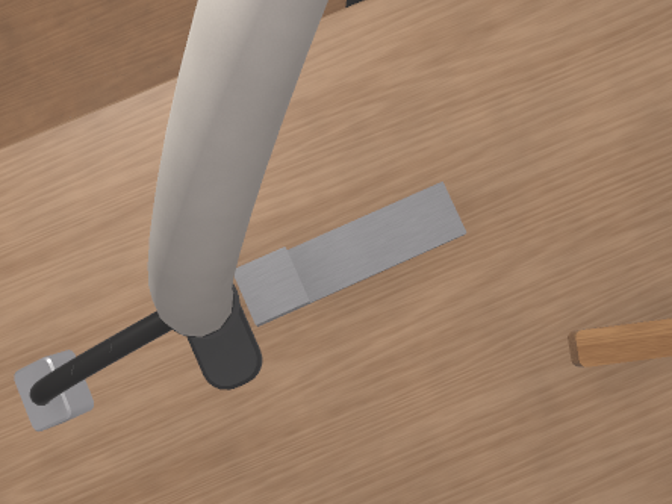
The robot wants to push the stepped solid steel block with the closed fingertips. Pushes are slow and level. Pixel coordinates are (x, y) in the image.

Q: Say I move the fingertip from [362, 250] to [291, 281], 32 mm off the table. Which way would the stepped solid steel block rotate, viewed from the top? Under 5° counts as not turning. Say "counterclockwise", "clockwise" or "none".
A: none
